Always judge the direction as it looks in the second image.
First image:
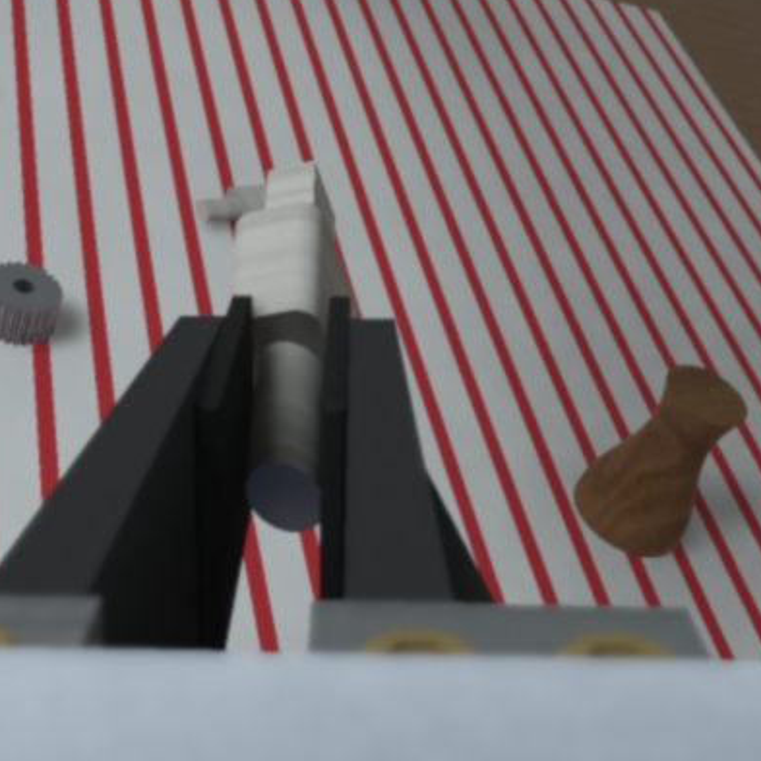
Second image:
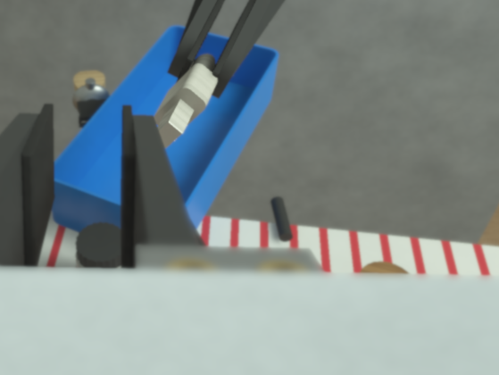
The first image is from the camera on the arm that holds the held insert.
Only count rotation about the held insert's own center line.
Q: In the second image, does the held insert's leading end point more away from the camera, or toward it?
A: toward
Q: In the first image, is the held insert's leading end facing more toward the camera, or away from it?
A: away
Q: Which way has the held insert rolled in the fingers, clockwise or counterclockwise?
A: clockwise
